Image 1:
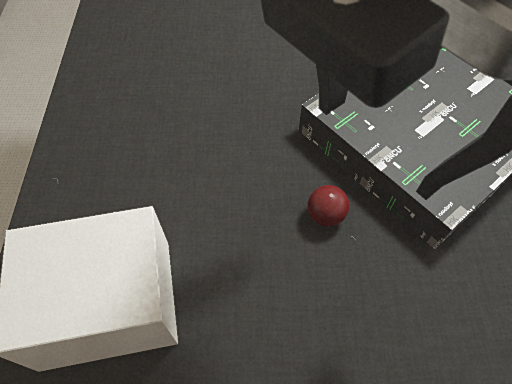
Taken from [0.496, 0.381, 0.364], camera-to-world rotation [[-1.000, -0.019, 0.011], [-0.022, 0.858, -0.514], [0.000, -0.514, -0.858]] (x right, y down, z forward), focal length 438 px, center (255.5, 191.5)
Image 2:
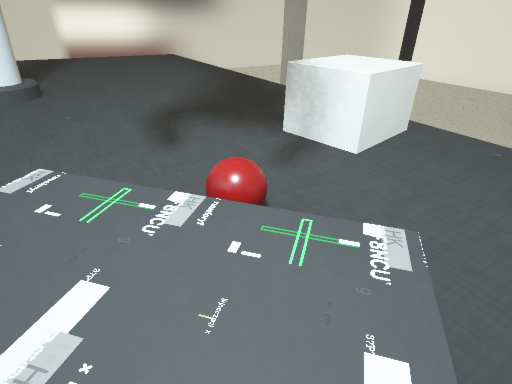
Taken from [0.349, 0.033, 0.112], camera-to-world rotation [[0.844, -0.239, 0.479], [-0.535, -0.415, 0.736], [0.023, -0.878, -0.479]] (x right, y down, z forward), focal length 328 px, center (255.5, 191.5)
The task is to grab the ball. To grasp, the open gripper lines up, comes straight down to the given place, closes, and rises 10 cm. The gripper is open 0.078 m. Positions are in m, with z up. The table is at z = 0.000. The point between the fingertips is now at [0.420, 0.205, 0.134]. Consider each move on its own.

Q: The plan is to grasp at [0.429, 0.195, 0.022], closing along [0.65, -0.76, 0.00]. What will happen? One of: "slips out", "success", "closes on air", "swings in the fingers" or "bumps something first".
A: success

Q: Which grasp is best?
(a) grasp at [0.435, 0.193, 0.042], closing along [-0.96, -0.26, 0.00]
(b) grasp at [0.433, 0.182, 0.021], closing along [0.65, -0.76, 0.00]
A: (b)

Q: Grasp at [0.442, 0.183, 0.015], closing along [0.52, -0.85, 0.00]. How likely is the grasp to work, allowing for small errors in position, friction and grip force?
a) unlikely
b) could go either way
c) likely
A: c

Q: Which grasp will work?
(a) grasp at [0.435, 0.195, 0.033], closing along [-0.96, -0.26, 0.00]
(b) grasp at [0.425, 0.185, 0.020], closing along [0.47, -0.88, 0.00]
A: (b)

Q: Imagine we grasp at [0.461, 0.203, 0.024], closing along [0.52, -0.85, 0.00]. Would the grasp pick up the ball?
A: No.

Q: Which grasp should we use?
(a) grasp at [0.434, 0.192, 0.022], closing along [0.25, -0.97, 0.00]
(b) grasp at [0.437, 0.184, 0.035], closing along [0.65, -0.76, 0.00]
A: (a)

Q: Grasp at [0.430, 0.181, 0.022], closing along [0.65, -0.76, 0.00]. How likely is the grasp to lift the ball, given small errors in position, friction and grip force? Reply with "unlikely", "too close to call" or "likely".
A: likely

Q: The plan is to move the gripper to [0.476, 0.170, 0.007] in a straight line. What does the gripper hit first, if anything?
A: The ball
